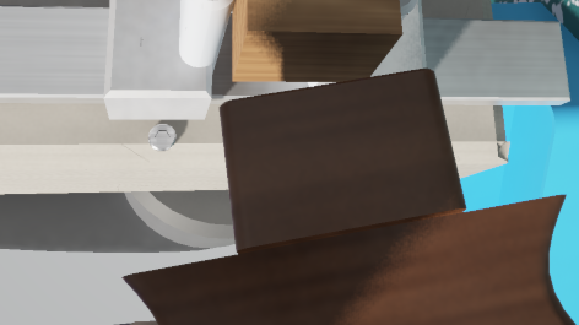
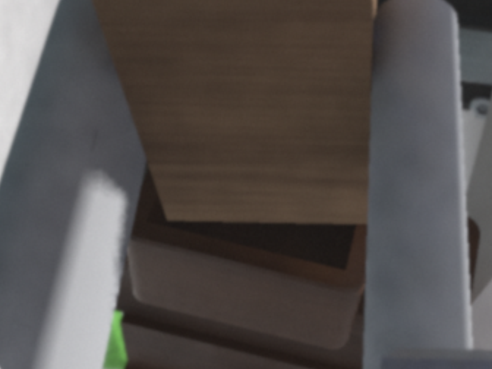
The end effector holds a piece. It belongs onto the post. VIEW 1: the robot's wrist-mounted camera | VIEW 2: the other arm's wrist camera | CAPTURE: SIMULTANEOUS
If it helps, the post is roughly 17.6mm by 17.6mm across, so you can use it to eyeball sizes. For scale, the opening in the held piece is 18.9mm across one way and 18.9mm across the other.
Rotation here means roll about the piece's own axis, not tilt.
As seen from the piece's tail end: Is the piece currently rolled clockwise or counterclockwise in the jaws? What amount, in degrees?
clockwise, 2°

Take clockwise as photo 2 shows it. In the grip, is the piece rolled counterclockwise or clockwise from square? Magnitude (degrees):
counterclockwise, 2°
